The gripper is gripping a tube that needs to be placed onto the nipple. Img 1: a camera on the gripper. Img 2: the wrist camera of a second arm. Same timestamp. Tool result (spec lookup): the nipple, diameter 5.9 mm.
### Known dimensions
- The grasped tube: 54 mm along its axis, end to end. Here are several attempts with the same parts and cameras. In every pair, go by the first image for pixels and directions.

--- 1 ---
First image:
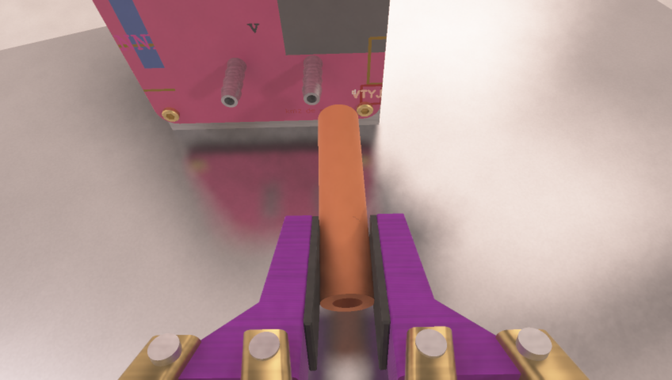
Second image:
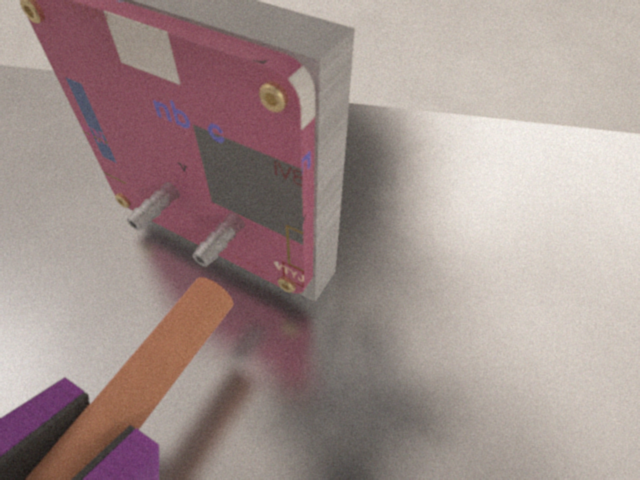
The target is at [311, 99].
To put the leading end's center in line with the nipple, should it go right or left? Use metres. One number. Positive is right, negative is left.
-0.0076
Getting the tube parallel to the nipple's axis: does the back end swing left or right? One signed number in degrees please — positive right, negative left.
-1
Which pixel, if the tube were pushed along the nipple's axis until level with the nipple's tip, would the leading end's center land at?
[338, 108]
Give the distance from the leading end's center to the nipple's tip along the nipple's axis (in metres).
0.0040 m

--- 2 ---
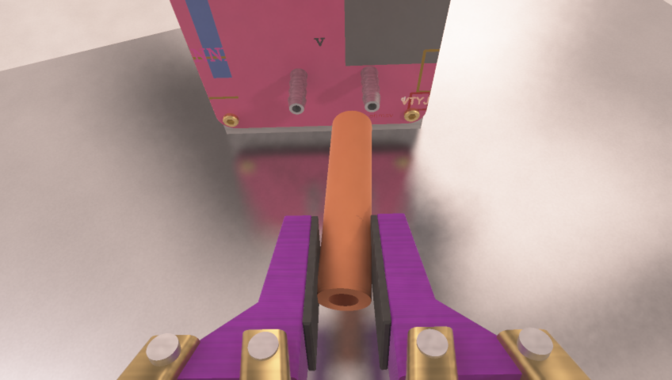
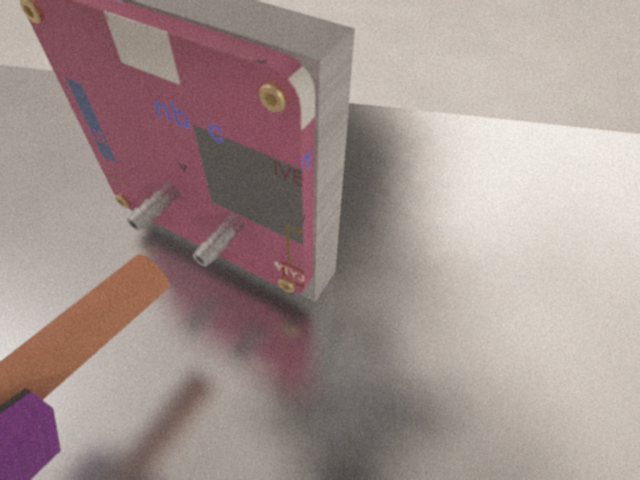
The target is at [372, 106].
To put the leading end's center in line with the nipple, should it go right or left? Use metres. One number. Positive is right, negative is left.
+0.0064
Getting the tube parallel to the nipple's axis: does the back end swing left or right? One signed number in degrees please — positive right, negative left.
+3
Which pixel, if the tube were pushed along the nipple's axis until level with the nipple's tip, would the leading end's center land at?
[351, 102]
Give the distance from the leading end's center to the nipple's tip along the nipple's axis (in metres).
0.0096 m

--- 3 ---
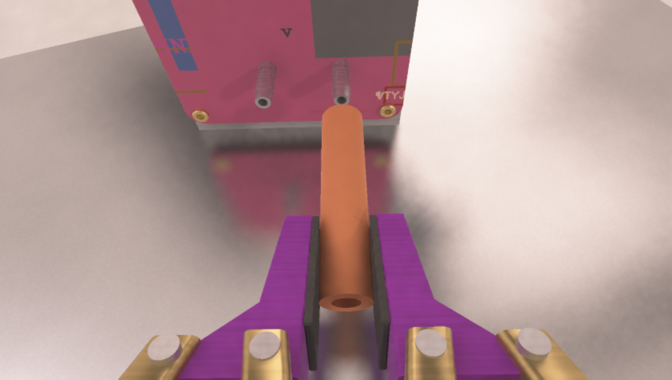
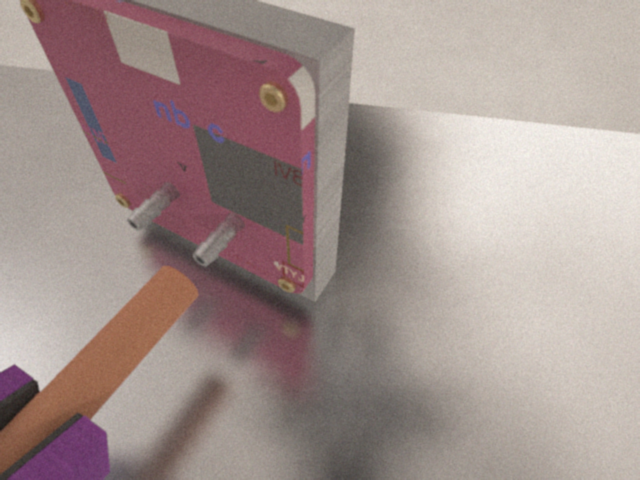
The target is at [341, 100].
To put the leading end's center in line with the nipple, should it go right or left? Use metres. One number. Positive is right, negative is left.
0.0000
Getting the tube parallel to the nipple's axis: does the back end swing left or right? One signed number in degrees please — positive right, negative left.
0
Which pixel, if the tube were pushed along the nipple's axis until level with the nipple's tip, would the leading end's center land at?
[341, 100]
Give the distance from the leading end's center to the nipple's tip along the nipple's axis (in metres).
0.0075 m

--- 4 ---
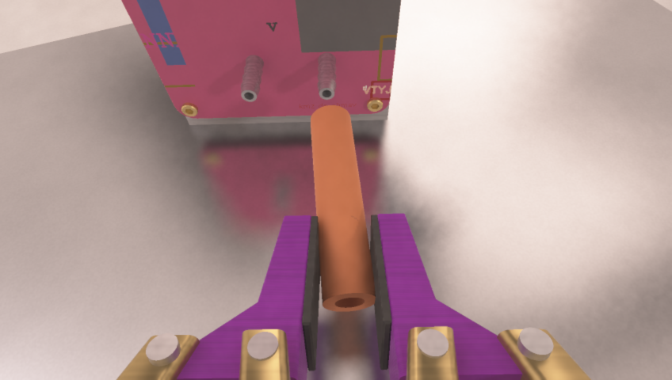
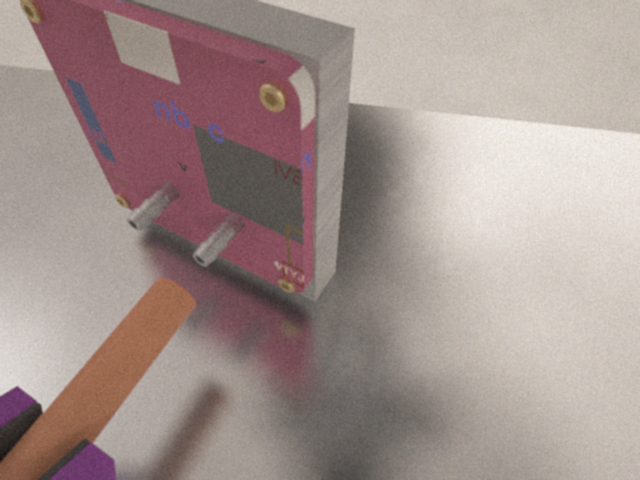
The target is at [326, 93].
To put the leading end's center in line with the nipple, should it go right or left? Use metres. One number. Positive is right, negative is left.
-0.0011
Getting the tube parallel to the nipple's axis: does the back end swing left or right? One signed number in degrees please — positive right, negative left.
-4
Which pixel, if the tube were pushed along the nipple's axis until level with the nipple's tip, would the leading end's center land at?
[330, 94]
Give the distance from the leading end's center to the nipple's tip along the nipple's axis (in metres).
0.0103 m

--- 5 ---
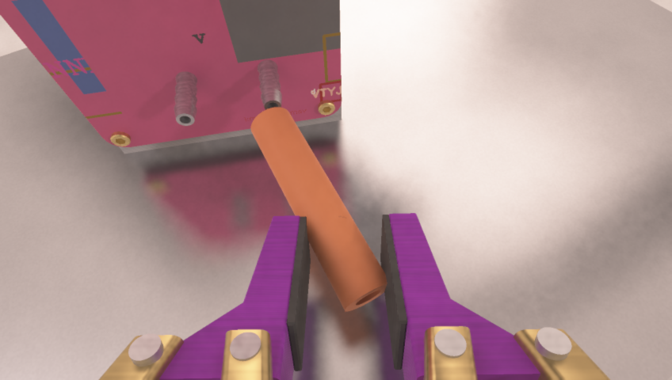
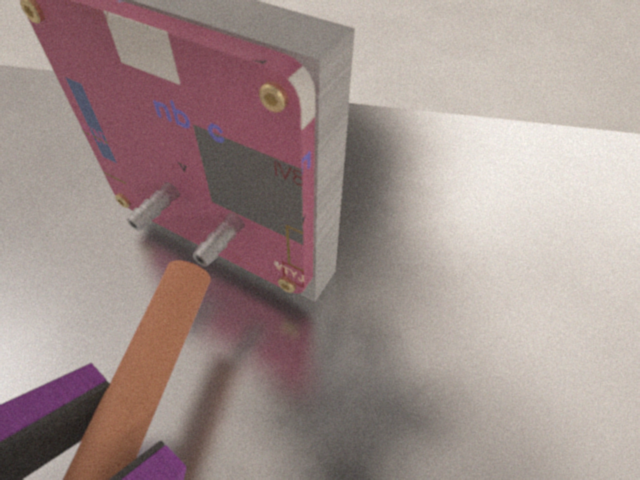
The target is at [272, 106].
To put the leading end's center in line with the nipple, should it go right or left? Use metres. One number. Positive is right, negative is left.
+0.0012
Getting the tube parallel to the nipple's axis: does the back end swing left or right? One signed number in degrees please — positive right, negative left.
-17
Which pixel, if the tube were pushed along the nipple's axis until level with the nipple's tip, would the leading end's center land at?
[269, 113]
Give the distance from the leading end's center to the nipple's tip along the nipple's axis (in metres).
0.0032 m
